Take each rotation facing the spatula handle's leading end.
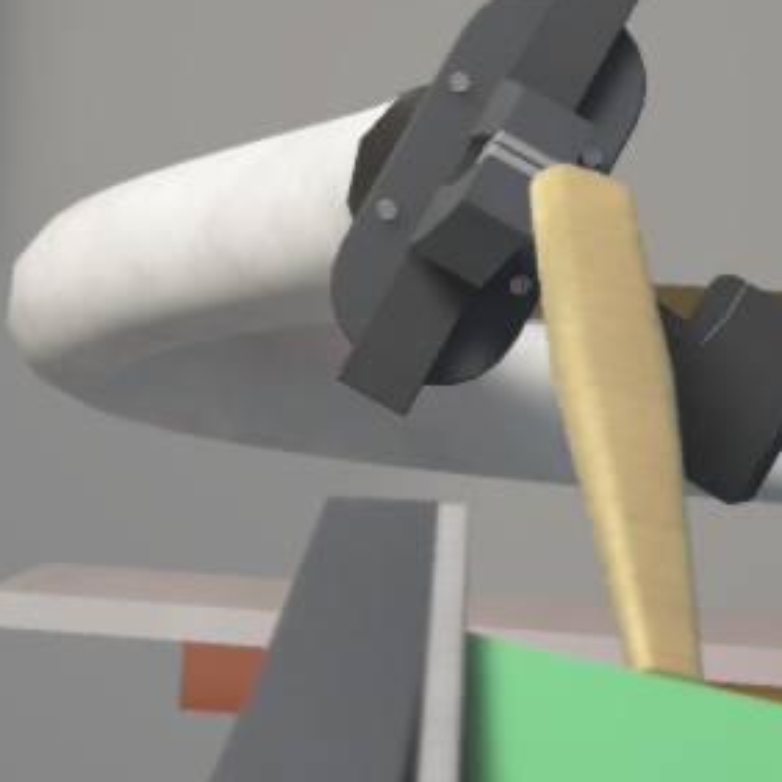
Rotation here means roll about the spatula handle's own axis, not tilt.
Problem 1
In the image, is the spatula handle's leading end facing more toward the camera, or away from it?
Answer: Away
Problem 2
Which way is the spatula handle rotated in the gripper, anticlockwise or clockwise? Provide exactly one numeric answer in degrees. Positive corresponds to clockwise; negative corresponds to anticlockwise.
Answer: -16
